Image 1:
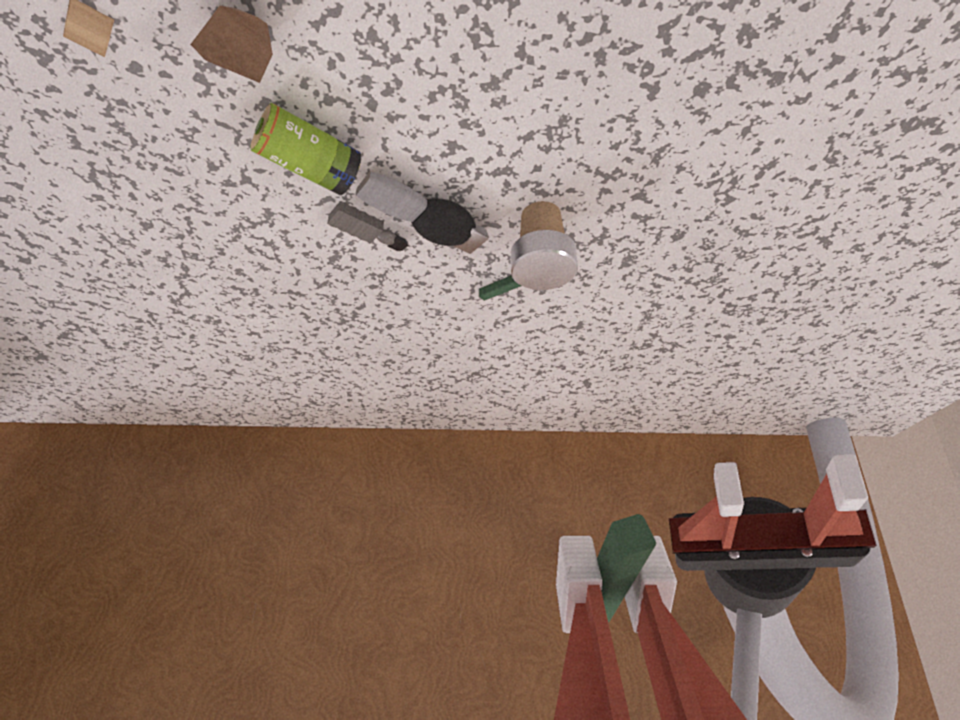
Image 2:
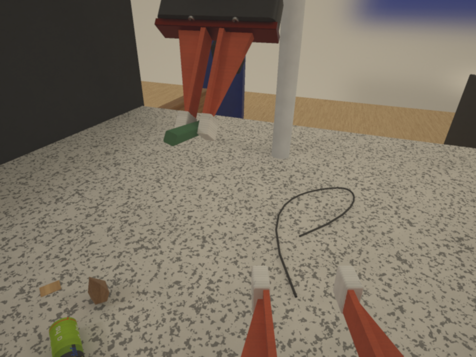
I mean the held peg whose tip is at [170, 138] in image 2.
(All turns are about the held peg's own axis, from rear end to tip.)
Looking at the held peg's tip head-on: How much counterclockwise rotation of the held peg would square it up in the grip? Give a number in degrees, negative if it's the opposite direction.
17

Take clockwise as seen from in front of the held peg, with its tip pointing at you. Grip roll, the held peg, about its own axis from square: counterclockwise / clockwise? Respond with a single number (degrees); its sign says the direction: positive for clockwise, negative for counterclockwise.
17

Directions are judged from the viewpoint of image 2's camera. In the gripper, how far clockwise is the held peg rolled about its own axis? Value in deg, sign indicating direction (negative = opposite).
17
